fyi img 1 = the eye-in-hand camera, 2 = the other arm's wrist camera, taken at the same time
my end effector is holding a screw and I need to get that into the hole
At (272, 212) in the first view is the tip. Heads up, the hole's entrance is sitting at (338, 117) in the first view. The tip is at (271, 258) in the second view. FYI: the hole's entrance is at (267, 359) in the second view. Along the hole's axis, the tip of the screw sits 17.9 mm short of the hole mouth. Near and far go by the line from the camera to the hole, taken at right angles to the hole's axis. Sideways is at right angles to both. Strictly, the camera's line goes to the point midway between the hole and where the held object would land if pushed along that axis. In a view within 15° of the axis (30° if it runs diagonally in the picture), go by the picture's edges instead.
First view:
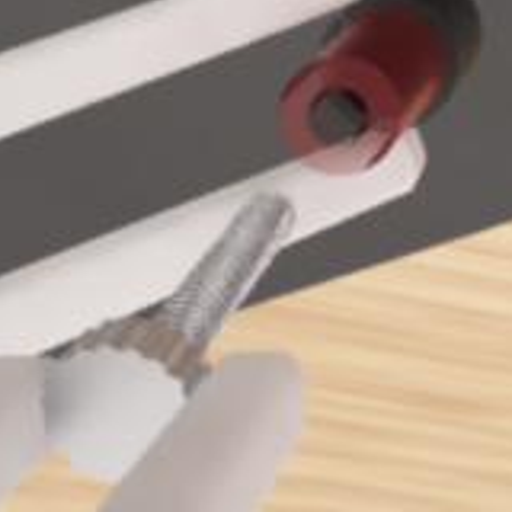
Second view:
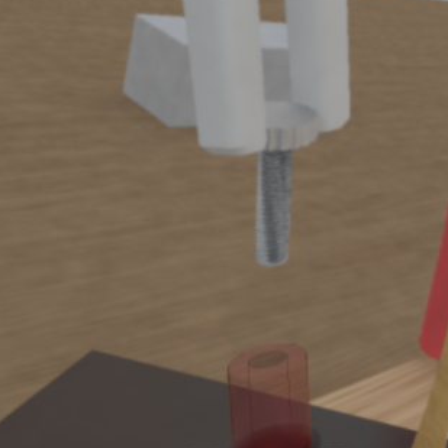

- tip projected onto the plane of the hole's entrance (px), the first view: (338, 137)
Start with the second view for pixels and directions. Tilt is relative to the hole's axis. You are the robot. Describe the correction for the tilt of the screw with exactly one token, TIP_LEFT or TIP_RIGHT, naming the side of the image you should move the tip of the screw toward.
TIP_RIGHT
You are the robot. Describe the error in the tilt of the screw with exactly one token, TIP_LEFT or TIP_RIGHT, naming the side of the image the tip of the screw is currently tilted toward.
TIP_LEFT
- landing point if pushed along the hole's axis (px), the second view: (277, 361)
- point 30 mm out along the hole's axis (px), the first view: (216, 249)
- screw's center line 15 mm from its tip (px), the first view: (188, 323)
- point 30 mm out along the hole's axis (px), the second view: (257, 186)
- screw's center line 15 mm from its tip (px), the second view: (274, 175)
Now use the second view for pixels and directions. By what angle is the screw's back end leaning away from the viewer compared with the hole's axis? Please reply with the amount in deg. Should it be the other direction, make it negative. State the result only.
-11
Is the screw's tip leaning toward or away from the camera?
It's leaning away from the camera.
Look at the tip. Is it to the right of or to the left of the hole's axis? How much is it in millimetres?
1 mm right
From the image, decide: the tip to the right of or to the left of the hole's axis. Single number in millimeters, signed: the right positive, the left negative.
1
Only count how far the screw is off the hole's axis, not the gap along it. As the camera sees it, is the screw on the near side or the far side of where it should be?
the near side
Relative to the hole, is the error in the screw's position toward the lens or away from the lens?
Toward the lens
